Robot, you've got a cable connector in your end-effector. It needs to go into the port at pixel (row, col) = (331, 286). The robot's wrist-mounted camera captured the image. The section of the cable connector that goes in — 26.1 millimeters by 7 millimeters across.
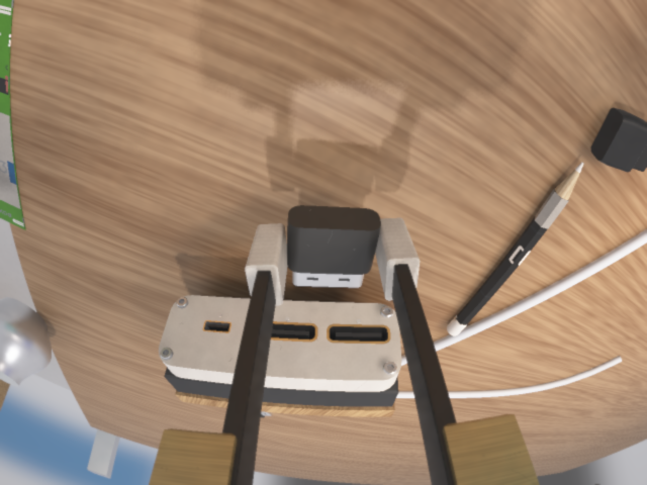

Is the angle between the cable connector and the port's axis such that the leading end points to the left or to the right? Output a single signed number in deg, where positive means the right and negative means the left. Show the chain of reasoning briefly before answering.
Leading end at (327, 279)
30 mm back along its center line: (334, 218)
If it were straight, that would be at (326, 221)
The difference has a component of 8.1 px to the right
At about 3.13 px/mm, that's 8.1 / 3.13 = 2.6 mm
Its rear end leans asin(2.6 / 30) = 5° that way, so its leading end points to the left
So: -5
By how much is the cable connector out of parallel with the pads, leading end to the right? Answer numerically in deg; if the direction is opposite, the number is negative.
-7
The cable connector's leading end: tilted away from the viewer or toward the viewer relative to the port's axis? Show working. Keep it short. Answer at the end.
If it were straight, the cable connector would be seen about 38° from end-on
It's seen about 41° from end-on
Its rear end leans 41 - 38 = 3° away from the viewer, so its leading end points toward the viewer
So: Toward
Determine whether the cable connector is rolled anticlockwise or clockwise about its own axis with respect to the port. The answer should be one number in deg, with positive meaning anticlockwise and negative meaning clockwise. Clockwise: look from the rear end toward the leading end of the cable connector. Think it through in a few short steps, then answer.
Across its leading end, its midline runs from (292, 278) to (361, 280)
Matched to the port, that would run from (292, 277) to (361, 282)
So it's rolled about 4° anticlockwise
So: +4
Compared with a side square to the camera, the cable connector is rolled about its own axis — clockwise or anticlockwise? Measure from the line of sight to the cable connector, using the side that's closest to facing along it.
Anticlockwise
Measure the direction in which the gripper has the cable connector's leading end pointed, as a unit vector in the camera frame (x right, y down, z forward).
[-0.07, 0.72, 0.69]
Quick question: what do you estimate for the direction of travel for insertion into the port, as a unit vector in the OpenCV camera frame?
[0.01, 0.69, 0.72]
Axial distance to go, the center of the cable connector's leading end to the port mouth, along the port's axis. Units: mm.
35.5 mm
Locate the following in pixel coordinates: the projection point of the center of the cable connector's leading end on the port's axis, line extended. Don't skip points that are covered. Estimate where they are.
(277, 284)
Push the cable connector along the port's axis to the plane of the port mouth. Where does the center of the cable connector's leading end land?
(327, 327)
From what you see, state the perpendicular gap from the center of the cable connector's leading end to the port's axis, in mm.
18.9
